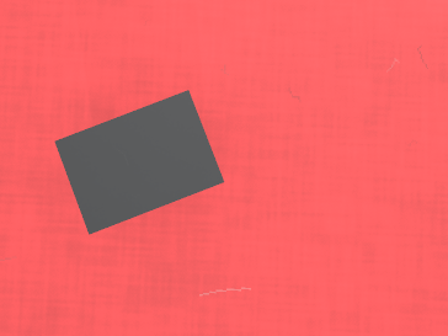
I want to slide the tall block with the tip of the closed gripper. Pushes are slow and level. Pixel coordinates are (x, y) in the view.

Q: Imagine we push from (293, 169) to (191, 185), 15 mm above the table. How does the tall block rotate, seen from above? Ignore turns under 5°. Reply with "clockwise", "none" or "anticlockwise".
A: clockwise
